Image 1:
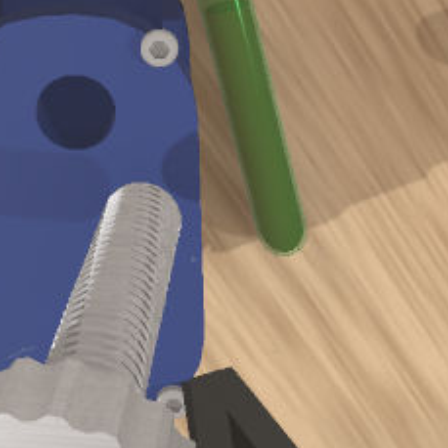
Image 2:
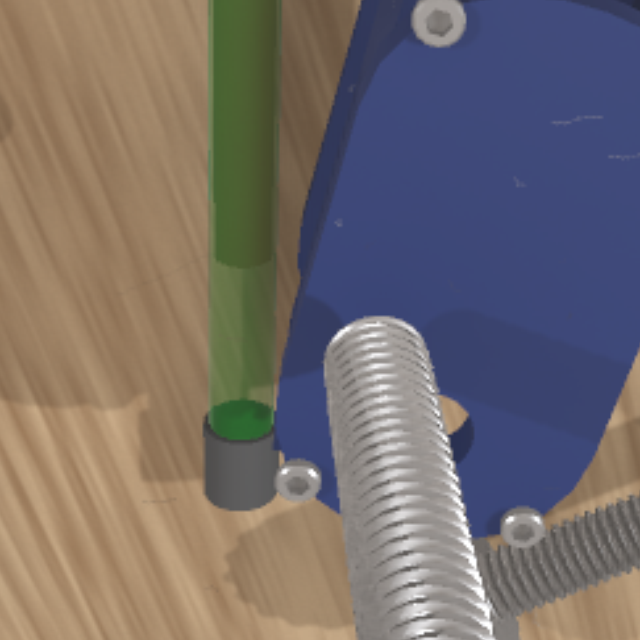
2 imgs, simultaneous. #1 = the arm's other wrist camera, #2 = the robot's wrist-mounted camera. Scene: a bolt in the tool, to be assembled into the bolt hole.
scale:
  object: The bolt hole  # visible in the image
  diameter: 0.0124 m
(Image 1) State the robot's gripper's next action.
Tilt the bolt's rear end 7 degrees right, pivoting on its tip. Shift the bolt 11.7 mm left and 12.6 mm to the near side. Then slide it straight in.
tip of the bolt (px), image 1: (142,216)
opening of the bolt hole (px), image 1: (75,112)
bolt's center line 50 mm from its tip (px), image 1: (79,432)
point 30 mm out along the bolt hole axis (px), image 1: (58,198)
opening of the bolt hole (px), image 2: (423,434)
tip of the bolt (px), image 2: (375,357)
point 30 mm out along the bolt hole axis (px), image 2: (428,609)
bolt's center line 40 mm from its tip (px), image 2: (422,622)
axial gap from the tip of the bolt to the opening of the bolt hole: 7.5 mm
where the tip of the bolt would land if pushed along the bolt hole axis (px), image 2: (376,322)
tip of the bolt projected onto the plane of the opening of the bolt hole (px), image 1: (143,194)

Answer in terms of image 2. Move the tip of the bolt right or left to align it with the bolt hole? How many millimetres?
right, 5.7 mm

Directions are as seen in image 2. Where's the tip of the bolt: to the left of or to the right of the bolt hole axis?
left
